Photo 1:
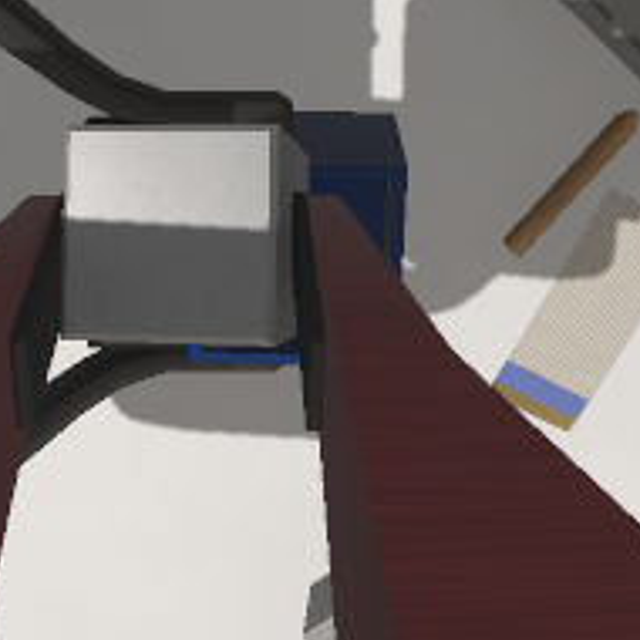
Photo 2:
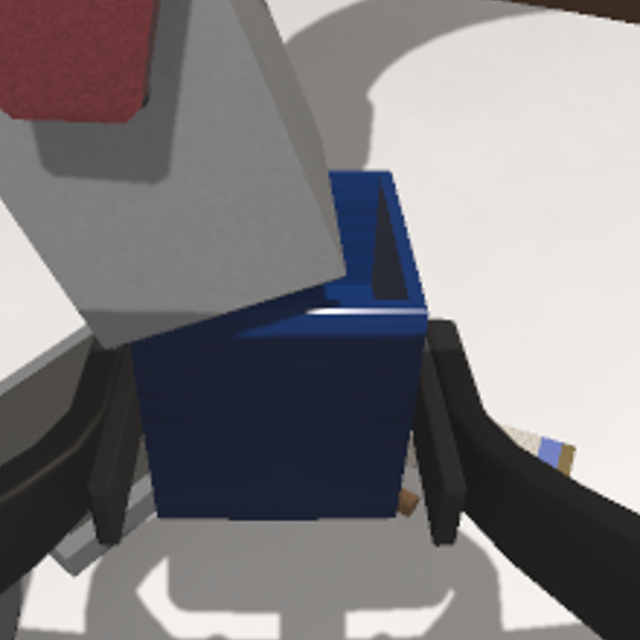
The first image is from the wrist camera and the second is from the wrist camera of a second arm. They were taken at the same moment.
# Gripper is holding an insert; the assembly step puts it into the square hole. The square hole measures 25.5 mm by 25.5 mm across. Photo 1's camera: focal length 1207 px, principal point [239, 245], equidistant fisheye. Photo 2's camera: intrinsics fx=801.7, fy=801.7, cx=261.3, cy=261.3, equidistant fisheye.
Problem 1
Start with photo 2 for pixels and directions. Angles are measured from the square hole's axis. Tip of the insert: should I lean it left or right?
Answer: Left.
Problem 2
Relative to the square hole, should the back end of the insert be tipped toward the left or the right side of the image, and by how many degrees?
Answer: Toward the right side, 20.5 degrees
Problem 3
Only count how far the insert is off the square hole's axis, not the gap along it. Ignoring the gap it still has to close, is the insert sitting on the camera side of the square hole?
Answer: Yes
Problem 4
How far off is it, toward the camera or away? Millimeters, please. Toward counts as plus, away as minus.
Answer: +9.3 mm
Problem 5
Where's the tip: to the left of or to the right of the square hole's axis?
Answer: left
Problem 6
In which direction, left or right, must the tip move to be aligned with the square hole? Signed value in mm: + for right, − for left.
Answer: 5.3
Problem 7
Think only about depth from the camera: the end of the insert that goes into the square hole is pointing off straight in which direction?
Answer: Away from the camera
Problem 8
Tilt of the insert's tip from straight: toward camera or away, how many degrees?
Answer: Away, 4.6°
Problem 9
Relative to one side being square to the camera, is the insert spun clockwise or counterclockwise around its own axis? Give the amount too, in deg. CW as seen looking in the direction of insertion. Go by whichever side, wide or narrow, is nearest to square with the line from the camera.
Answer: 16.5 degrees clockwise
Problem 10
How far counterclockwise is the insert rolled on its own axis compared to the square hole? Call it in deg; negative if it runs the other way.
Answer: 1.5
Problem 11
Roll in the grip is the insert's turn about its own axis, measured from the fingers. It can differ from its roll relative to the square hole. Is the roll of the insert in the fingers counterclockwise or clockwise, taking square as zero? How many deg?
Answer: 1.1 degrees clockwise
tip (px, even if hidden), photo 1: [222, 242]
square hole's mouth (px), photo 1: [295, 268]
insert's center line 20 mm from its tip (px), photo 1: [193, 237]
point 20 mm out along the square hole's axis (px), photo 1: [291, 326]
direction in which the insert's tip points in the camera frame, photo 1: [0.15, 0.02, 0.99]
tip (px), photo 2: [224, 241]
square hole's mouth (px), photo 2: [276, 229]
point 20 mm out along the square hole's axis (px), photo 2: [276, 55]
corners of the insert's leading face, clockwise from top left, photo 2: [137, 212], [318, 150], [339, 278], [116, 346]
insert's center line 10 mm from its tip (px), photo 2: [181, 158]
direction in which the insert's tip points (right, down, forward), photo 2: [0.36, 0.72, 0.59]
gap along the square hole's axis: 4.6 mm
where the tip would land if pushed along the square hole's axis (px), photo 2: [226, 280]
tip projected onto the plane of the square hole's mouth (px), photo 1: [225, 231]
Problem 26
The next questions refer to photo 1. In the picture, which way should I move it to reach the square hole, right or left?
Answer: right
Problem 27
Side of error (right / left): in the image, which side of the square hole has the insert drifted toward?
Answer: Left
